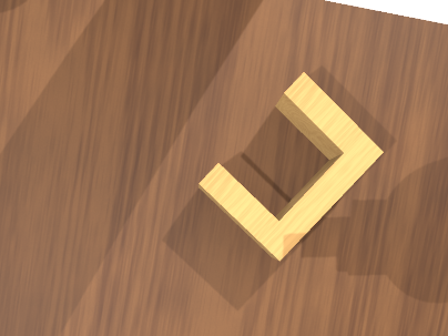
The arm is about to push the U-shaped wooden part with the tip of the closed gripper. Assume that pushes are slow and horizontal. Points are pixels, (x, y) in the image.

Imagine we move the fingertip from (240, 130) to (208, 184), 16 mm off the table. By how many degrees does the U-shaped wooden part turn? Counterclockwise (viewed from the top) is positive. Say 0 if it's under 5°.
18
